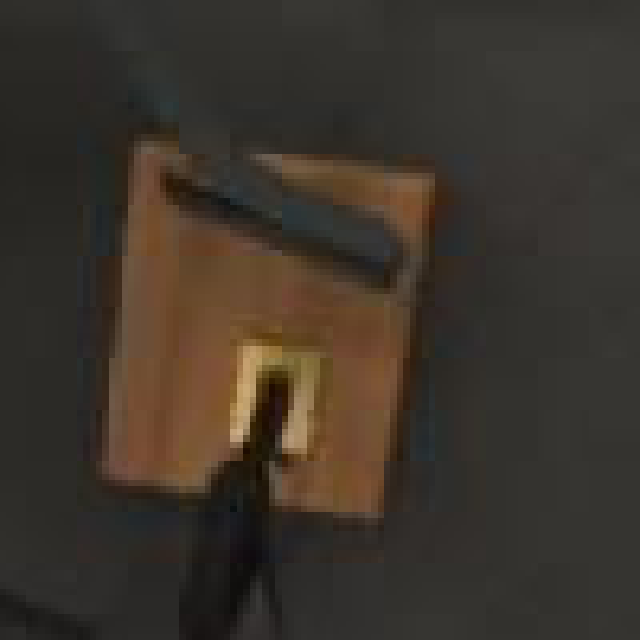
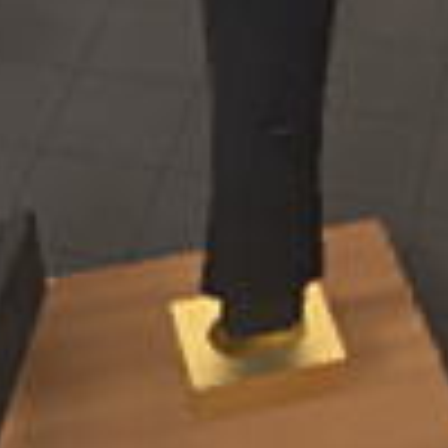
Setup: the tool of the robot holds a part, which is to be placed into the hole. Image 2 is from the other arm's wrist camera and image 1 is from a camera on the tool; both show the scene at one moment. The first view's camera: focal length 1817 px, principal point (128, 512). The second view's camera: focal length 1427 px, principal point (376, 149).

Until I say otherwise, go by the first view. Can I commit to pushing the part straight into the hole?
Yes. It's lined up and straight, so slide it straight in.

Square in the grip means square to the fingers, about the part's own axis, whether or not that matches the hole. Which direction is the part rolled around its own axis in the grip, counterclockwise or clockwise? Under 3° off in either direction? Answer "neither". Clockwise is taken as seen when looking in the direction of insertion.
clockwise

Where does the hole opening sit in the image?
(274, 397)

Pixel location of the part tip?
(273, 404)

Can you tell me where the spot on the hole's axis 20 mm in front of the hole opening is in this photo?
(258, 447)

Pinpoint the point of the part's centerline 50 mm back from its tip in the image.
(226, 550)

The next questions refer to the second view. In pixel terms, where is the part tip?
(262, 319)

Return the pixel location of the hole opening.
(257, 330)

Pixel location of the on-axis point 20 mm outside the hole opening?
(259, 175)

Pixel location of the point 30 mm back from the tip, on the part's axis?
(269, 69)

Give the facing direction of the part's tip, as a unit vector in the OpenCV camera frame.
[-0.07, 0.73, 0.68]

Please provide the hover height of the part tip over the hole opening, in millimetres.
1 mm

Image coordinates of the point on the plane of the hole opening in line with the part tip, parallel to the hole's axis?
(262, 329)

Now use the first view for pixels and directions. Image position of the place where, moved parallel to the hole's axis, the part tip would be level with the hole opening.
(274, 401)
